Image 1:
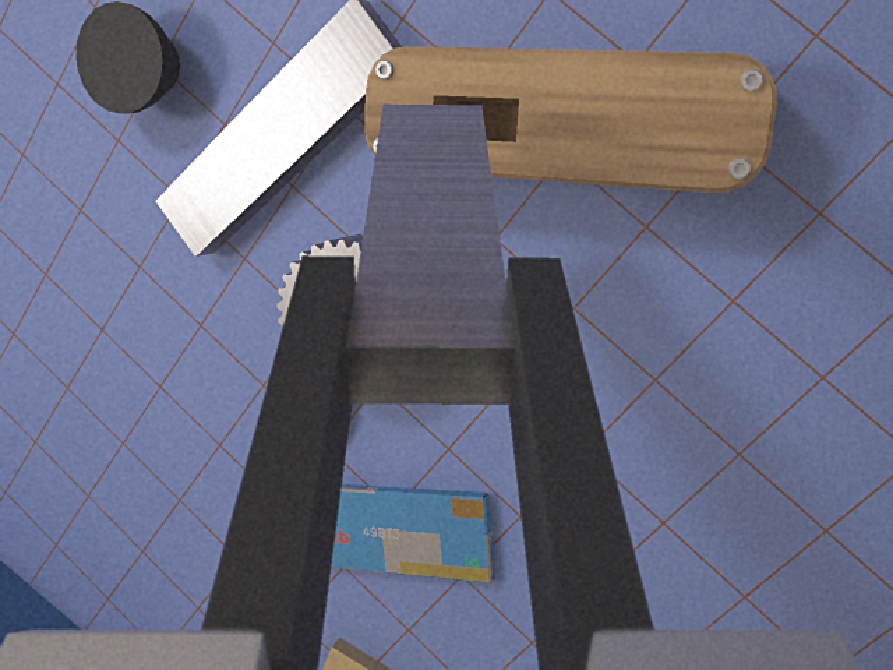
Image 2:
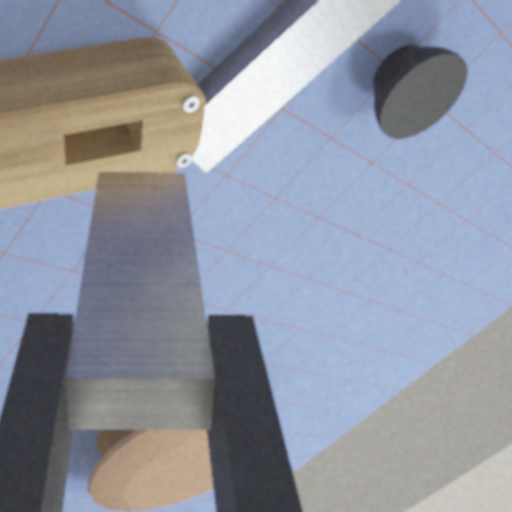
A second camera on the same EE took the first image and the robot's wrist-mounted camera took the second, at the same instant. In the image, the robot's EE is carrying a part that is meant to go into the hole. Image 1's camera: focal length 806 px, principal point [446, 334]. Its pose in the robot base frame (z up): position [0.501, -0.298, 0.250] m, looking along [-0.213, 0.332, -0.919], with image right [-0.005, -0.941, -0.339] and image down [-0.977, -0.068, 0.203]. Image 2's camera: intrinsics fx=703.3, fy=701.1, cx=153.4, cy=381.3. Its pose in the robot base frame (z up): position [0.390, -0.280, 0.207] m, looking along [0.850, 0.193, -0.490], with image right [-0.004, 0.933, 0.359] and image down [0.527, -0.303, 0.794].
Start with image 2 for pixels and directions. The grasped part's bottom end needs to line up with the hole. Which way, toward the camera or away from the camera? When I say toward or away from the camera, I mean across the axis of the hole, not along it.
Away
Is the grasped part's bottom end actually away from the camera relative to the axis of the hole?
No
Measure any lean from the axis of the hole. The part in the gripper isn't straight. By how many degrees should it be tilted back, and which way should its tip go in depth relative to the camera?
29°, tip toward the camera
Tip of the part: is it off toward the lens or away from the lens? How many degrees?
Away from the lens, 29°
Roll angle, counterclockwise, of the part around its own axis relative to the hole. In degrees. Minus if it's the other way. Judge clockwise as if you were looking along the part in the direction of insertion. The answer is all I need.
-1
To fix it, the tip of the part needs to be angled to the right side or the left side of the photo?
It needs to be angled to the left side.
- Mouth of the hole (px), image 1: [474, 118]
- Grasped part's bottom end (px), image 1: [432, 125]
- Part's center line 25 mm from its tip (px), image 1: [431, 176]
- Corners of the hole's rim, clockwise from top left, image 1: [433, 95], [519, 98], [516, 142], [431, 137]
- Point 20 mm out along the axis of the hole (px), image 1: [444, 114]
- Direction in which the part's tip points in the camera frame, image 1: [-0.01, -0.58, 0.82]
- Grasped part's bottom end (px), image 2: [141, 190]
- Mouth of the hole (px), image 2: [103, 143]
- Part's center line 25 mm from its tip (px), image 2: [141, 233]
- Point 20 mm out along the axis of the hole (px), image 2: [130, 195]
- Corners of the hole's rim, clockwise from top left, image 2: [63, 134], [143, 119], [141, 150], [65, 165]
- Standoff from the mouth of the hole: 21.8 mm
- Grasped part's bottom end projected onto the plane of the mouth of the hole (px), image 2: [111, 133]
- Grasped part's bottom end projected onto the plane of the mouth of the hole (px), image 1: [465, 129]
